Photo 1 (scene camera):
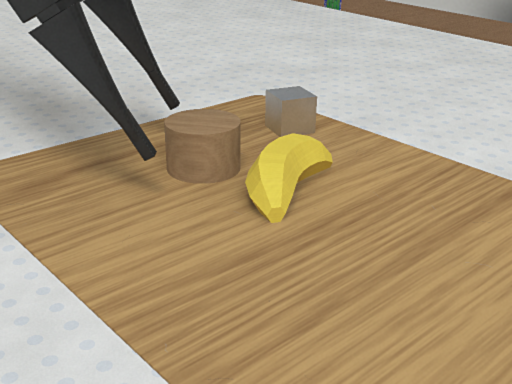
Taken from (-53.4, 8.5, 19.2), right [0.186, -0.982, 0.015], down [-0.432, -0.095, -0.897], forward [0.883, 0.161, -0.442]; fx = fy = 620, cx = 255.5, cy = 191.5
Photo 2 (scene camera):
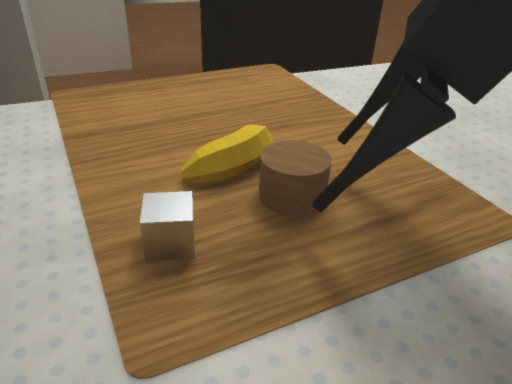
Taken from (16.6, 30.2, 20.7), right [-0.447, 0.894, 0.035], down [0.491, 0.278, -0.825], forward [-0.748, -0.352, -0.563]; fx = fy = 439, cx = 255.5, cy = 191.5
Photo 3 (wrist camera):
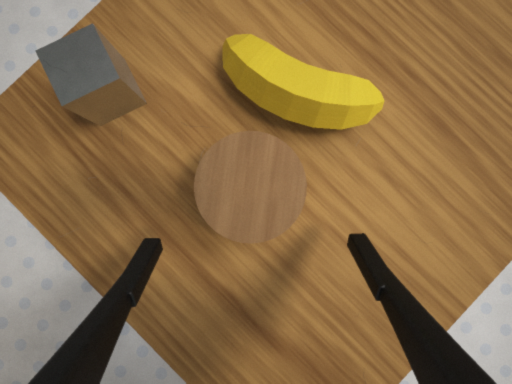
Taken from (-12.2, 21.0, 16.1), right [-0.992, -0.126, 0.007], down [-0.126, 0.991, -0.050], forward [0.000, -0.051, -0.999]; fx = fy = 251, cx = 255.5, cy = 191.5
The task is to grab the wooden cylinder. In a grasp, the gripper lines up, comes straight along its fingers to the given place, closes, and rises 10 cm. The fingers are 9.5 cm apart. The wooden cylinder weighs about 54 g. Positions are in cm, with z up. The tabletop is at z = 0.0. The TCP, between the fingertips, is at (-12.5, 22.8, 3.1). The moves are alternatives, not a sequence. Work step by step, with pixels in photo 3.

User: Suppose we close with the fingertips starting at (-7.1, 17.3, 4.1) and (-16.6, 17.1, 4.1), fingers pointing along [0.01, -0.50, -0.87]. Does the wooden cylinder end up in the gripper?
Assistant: Open fingertips: (160, 115) and (354, 137)
Their height above the table: 4.1 cm
Way in: clear.
Between the pads: nothing. They close 0.2 cm short of it.
Answer: No

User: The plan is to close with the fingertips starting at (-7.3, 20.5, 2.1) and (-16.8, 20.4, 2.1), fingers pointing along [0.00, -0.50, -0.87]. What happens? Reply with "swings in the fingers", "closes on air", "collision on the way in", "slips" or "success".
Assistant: Open fingertips: (168, 184) and (338, 205)
Their height above the table: 2.1 cm
Way in: clear.
The fingers overlap it by 2.0 cm from their tips.
Width at the pads: 5.4 cm
Once gripped, the pads press on it about 5° from head-on.
Weight: about 54 g
Center of mass: (250, 188)
The pads can hold that.
Answer: success

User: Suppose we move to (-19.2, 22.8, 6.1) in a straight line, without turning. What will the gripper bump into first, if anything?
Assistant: Path of the gripper's tip: (255, 241) to (425, 273)
Height above the table: 3.1 cm to 6.1 cm
Nothing is in the way.
Answer: Nothing

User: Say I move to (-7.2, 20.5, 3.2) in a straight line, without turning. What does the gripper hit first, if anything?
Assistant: Path of the gripper's tip: (255, 241) to (159, 183)
Height above the table: 3.1 cm to 3.2 cm
After 2.8 cm, a finger hits the wooden cylinder at (301, 206).
Answer: The wooden cylinder

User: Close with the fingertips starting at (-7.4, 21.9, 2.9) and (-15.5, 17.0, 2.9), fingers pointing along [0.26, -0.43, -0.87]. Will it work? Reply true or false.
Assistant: Open fingertips: (161, 211) and (326, 138)
Their height above the table: 2.9 cm
Way in: clear.
The fingers overlap it by 1.2 cm from their tips.
Width at the pads: 5.5 cm
Once gripped, the pads press on it head-on.
Weight: about 54 g
Center of mass: (250, 188)
The pads can hold that.
Answer: true
